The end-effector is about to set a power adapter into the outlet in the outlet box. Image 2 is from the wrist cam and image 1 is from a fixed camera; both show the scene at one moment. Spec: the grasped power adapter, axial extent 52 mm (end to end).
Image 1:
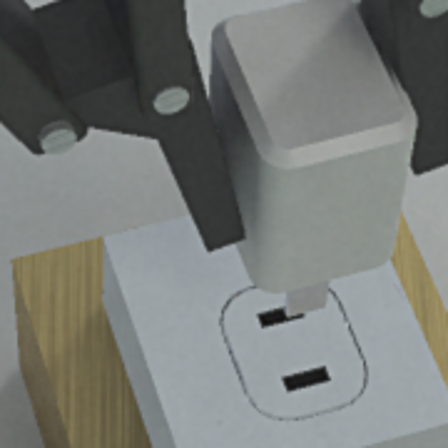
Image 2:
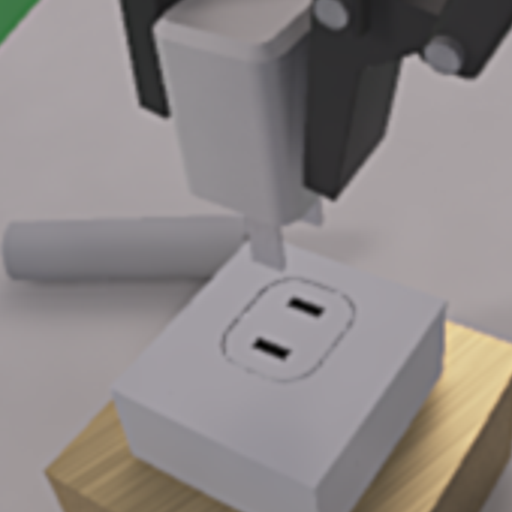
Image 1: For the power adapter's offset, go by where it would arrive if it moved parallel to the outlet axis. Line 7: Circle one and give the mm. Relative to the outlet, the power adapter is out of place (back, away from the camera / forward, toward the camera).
Forward, toward the camera, 1.2 mm
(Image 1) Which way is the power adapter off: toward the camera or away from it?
Toward the camera, 1.2 mm.
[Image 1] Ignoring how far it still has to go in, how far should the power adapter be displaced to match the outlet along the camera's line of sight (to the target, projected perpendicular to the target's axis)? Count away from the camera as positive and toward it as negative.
+1.2 mm
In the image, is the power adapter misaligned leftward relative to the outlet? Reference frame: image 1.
Yes
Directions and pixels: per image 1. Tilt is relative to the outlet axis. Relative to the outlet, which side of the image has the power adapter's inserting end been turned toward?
Right
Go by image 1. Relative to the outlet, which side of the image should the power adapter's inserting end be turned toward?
Left
